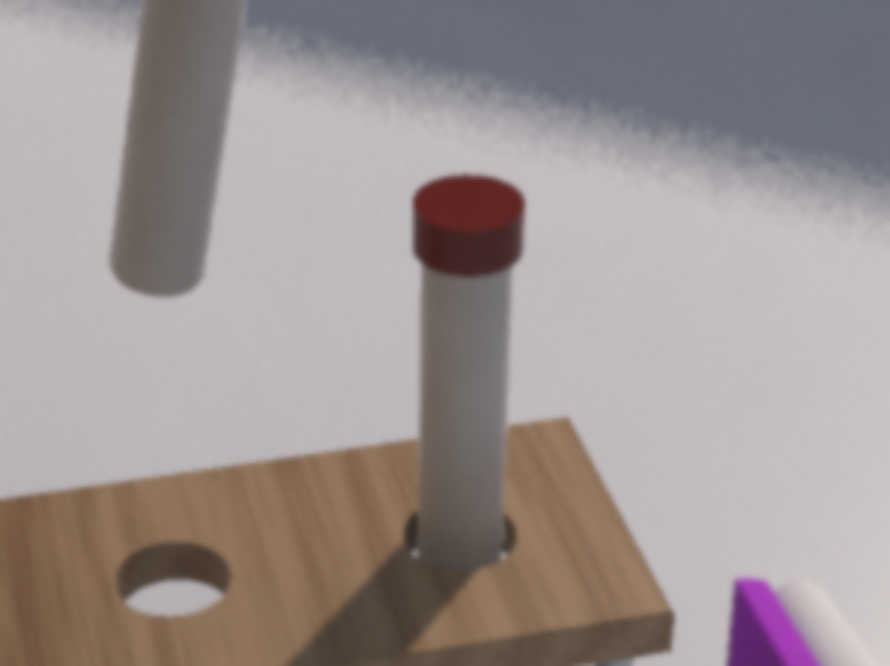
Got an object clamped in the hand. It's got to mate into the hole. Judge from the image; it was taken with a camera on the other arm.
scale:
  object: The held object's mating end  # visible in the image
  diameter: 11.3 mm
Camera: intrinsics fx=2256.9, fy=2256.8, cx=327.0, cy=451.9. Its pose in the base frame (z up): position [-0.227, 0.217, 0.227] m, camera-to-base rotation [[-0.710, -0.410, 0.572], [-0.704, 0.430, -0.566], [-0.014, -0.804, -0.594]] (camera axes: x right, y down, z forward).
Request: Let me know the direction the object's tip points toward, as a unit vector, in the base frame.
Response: [0.11, 0.14, -0.98]

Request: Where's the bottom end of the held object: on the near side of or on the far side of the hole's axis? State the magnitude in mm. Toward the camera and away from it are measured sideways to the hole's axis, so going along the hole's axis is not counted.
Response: Near side, 0.7 mm

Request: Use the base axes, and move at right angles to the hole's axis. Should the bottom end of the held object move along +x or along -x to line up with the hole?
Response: +x

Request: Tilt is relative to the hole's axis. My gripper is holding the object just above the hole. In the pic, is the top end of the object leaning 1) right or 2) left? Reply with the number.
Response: 1

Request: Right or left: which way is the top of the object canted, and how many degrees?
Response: Right, 10.3 degrees

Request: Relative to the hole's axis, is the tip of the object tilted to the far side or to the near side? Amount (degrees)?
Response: Near side, 0.2°

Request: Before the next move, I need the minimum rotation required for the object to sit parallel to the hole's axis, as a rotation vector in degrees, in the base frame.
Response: [-8, 6, 0]
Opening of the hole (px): (172, 578)
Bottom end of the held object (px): (155, 273)
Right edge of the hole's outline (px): (230, 573)
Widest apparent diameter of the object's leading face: 87 px
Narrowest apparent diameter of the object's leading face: 44 px
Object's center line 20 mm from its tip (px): (177, 122)
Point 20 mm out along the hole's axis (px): (163, 454)
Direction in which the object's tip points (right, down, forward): [-0.16, 0.81, 0.57]
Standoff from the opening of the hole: 46.7 mm
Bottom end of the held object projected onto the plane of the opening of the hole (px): (177, 581)
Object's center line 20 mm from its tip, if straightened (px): (145, 121)
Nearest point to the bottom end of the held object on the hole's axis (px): (151, 271)
